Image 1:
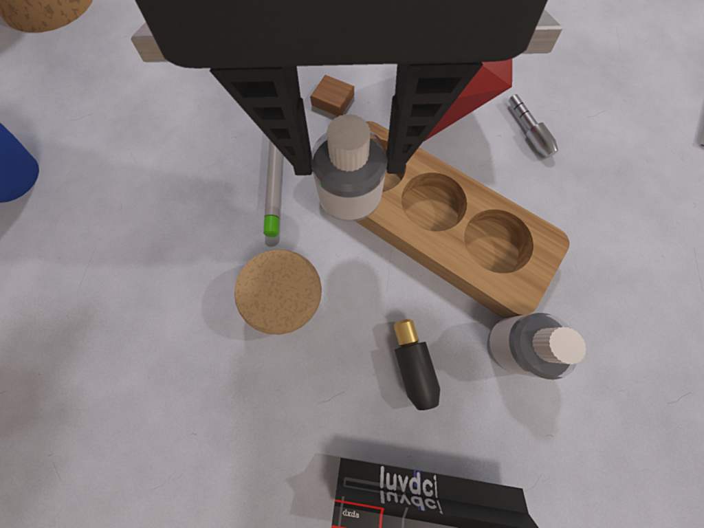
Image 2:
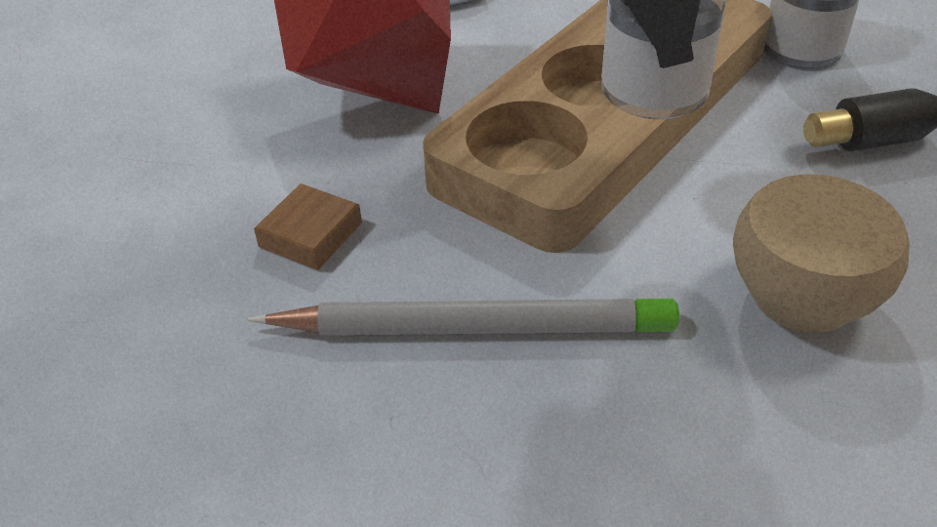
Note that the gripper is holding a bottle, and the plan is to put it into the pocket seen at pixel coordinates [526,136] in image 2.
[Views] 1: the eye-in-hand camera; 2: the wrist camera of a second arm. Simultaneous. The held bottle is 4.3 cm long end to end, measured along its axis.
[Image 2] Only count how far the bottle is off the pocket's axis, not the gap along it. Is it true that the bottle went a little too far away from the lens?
No
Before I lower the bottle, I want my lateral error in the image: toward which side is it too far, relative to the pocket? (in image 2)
The right.
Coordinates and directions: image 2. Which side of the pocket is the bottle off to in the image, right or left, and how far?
Right, 37.4 mm
